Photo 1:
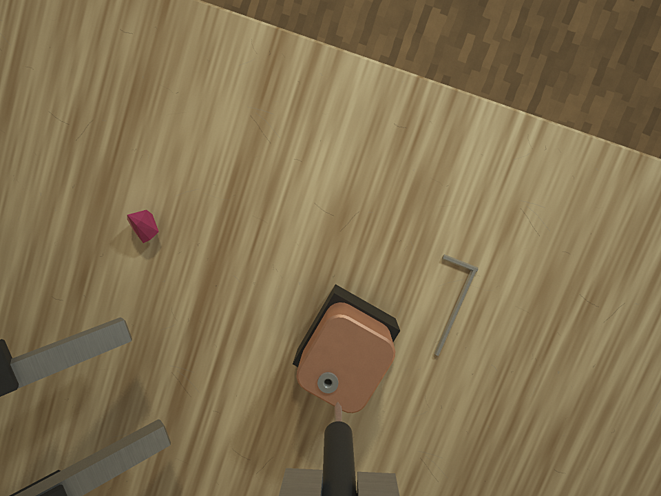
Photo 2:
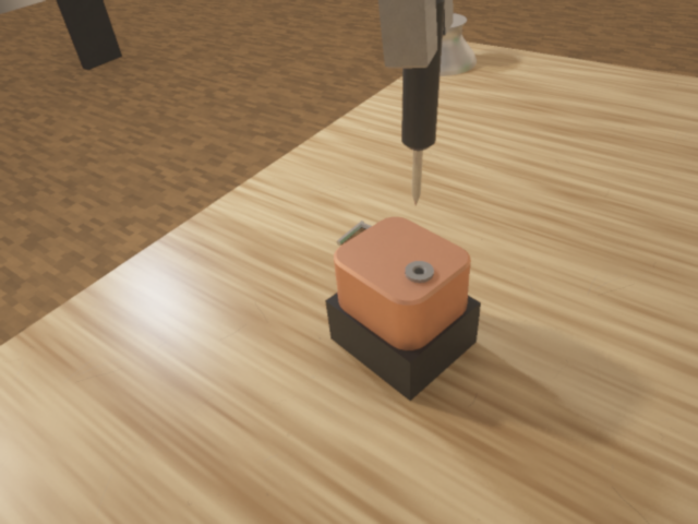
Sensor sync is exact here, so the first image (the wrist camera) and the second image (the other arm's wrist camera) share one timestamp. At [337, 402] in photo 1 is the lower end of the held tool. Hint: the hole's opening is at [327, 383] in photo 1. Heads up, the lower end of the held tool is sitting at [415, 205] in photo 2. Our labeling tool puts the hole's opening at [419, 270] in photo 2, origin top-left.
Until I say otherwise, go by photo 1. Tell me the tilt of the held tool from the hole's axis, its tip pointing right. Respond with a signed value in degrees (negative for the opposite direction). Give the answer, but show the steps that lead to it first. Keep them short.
Tip at [337, 402]
50 mm back along its center line: [338, 468]
If it were straight, that would be at [334, 465]
The difference has a component of 4.5 px right
At about 2.61 px/mm, that's 4.5 / 2.61 = 1.7 mm
Its rear end leans asin(1.7 / 50) = 2° that way, so its tip points left
So: -2

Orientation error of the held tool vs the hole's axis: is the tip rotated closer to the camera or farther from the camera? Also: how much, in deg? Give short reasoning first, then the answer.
Tip at [337, 402]
50 mm back along its center line: [338, 468]
If it were straight, that would be at [334, 465]
The difference has a component of 2.7 px farther from the camera
At about 2.42 px/mm, that's 2.7 / 2.42 = 1.1 mm
Its rear end leans asin(1.1 / 50) = 1° that way, so its tip points closer to the camera
So: 1 degree closer

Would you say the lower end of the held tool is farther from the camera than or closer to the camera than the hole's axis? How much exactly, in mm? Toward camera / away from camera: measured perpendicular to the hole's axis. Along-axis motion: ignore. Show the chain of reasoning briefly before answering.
Photo 1: tip at [337, 402], hole at [327, 383]
Photo 2: tip at [415, 205], hole at [419, 270]
Let g be the gap along the axis, d the offset away from photo 1's camera, and s the offset to the right in photo 1
s ≈ 6.1 mm
In photo 1 it looks 8.3 mm out along the axis: 0.42 g + 0.91 d - 0.03 s = 8.3
In photo 2 it looks 25.0 mm out along the axis: 0.75 g - 0.18 d + 0.64 s = 25.0
Solving: g = 27.3 mm, d = -3.3 mm
So: 3.3 mm closer

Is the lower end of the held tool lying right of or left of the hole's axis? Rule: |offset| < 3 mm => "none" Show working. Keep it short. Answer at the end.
Tip at [337, 402], hole at [327, 383]
Gap along the axis ≈ 27.4 mm
Pushed straight in, it lands at [339, 378]
Its miss has a component of 10.7 px right
Scale that way ≈ 1.77 px/mm
Offset = 10.7 / 1.77 = 6.0 mm
So: right
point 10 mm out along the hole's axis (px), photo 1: [327, 391]
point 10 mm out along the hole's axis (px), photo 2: [419, 251]
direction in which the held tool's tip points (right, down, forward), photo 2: [0.04, 0.78, 0.63]
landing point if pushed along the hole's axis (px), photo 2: [415, 259]
